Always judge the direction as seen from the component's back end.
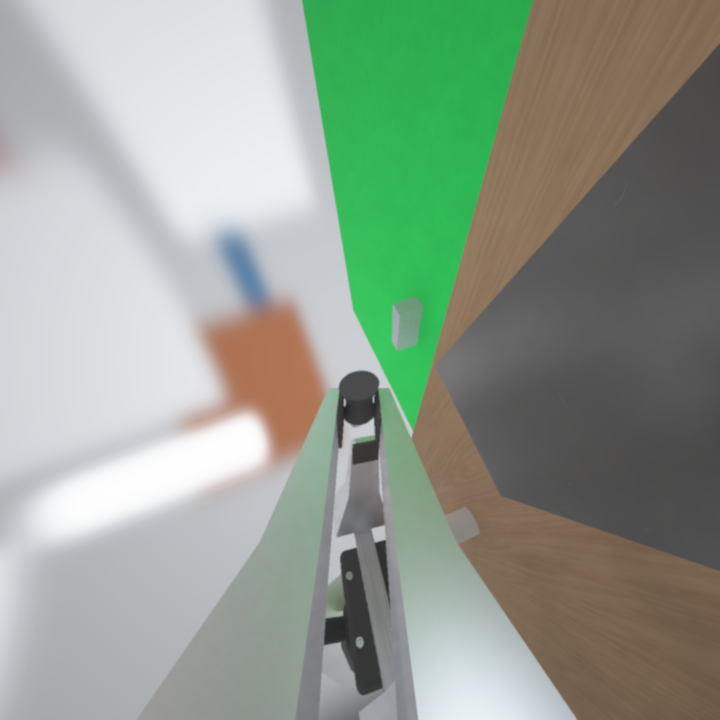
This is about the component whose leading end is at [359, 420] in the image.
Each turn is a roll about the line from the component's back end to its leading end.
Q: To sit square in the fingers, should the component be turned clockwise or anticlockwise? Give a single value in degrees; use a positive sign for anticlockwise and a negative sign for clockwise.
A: -20

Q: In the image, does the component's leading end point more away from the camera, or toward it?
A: Away
